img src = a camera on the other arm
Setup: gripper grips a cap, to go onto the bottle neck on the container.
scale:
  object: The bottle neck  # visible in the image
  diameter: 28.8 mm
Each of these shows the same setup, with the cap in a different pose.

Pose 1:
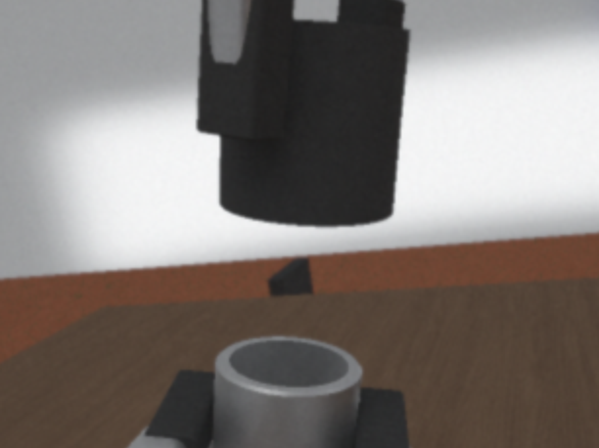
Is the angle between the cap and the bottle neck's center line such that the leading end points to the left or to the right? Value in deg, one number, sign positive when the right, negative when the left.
2

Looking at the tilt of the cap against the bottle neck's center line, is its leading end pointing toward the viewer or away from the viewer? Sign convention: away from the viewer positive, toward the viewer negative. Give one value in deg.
1

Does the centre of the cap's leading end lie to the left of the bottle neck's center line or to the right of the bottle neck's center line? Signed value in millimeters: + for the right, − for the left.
1.0

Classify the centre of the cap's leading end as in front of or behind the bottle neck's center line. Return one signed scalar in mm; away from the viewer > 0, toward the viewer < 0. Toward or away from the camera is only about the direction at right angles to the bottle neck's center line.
1.8
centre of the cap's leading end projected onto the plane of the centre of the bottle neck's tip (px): [294, 358]
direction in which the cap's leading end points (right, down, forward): [-0.06, 0.94, 0.33]

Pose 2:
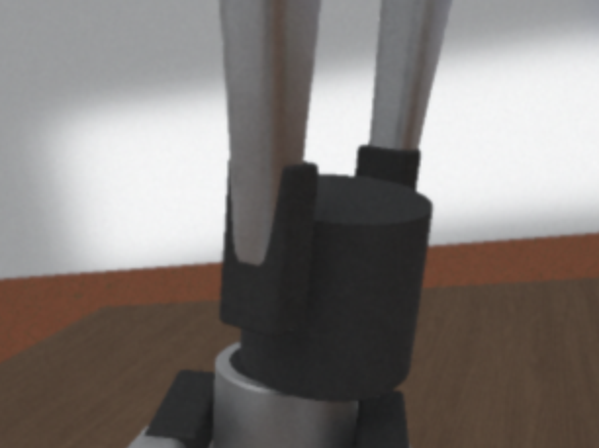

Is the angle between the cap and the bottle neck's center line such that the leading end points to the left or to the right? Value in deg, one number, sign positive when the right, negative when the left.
0

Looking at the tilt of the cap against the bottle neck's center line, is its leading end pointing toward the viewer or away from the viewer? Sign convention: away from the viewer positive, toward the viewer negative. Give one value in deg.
6

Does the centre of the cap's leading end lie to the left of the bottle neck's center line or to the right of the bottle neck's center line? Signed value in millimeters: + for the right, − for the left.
6.8

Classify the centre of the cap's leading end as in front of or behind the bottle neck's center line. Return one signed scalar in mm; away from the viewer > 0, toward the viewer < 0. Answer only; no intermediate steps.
-3.5
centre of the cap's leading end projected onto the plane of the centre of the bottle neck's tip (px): [323, 371]
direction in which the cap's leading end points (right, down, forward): [-0.08, 0.91, 0.40]

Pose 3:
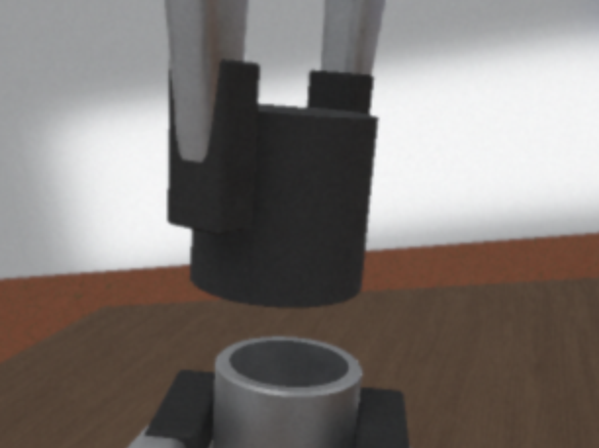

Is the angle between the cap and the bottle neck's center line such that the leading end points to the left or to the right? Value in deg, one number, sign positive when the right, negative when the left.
0

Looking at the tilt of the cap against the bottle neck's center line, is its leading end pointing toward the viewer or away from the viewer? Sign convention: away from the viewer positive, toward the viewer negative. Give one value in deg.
0

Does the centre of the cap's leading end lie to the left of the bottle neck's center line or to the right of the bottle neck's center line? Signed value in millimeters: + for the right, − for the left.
-3.6

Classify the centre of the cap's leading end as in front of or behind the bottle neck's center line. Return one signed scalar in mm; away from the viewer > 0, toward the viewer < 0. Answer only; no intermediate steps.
0.4
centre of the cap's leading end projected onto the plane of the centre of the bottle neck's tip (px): [271, 360]
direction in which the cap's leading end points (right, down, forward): [-0.08, 0.95, 0.30]
